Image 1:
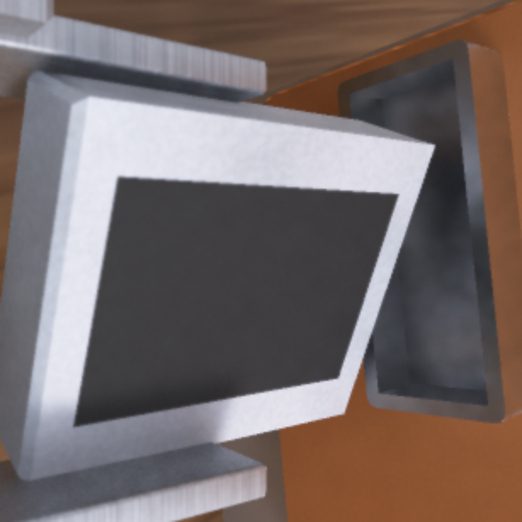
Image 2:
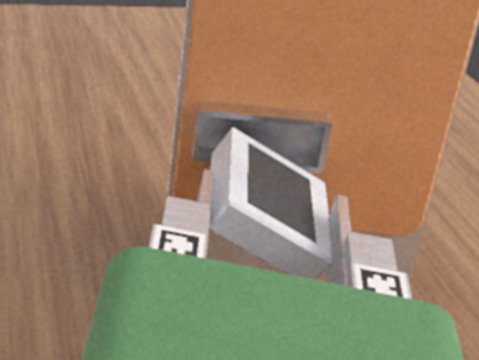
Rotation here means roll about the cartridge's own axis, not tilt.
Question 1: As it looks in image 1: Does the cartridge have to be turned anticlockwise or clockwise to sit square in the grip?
Anticlockwise
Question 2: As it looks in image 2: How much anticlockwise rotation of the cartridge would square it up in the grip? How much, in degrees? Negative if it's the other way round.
23
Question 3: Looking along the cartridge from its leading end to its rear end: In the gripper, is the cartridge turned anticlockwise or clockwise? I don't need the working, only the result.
Anticlockwise
